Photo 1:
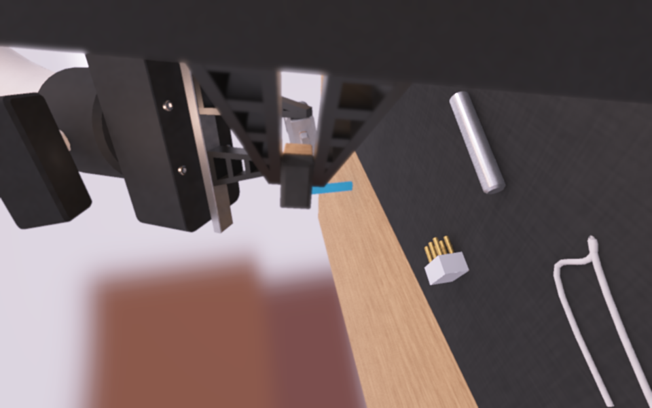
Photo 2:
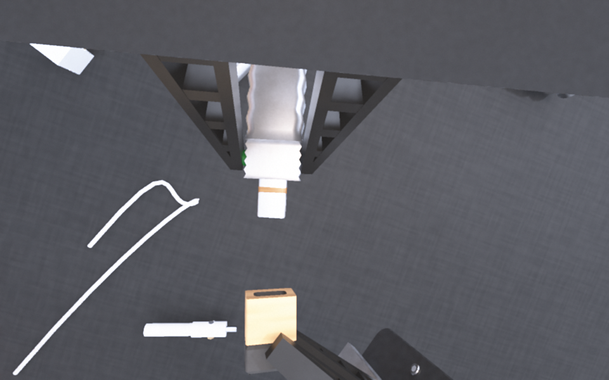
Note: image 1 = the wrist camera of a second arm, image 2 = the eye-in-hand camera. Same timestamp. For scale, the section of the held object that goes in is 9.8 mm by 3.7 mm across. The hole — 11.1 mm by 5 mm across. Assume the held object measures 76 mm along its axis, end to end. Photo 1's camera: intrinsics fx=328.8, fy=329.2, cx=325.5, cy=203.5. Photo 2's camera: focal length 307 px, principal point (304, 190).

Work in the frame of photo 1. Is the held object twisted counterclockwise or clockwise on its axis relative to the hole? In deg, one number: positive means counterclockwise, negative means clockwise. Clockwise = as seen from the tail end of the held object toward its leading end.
-14
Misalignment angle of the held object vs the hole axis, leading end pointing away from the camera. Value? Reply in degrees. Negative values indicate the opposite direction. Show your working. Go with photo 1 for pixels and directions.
Leading end at (306, 147)
50 mm back along its center line: (299, 123)
If it were straight, that would be at (306, 127)
The difference has a component of 3.3 px towards the camera
At about 1.72 px/mm, that's 3.3 / 1.72 = 1.9 mm
Its tail end leans asin(1.9 / 50) = 2° that way, so its leading end points away from the camera
Final answer: 2
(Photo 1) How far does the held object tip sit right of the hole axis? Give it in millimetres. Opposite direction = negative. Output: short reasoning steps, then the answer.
Leading end at (306, 147), hole at (297, 164)
Gap along the axis ≈ 25.6 mm
Pushed straight in, it lands at (307, 163)
Its miss has a component of 10.0 px right
Scale that way ≈ 2.64 px/mm
Offset = 10.0 / 2.64 = 3.8 mm
Final answer: 3.8
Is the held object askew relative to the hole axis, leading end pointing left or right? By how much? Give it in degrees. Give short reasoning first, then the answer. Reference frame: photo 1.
Leading end at (306, 147)
50 mm back along its center line: (299, 123)
If it were straight, that would be at (306, 127)
The difference has a component of 6.6 px left
At about 1.7 px/mm, that's 6.6 / 1.7 = 3.9 mm
Its tail end leans asin(3.9 / 50) = 4° that way, so its leading end points right
Final answer: right, 4°
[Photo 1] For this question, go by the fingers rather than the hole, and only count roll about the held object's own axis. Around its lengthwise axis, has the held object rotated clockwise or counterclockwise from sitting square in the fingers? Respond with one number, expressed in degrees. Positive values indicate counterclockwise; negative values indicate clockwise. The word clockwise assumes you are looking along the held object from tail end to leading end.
-8
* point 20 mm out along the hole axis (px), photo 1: (298, 151)
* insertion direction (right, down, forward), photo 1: [0.06, 0.40, -0.92]
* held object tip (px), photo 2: (271, 216)
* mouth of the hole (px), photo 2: (270, 293)
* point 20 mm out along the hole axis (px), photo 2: (270, 233)
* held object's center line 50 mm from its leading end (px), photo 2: (278, 74)
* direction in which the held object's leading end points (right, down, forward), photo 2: [-0.05, 1.00, 0.03]
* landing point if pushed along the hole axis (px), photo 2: (270, 290)
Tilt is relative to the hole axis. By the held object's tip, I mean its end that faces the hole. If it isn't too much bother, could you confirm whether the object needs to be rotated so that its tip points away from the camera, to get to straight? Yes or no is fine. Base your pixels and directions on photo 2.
No
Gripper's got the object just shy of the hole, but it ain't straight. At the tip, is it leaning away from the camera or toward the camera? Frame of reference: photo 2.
Away
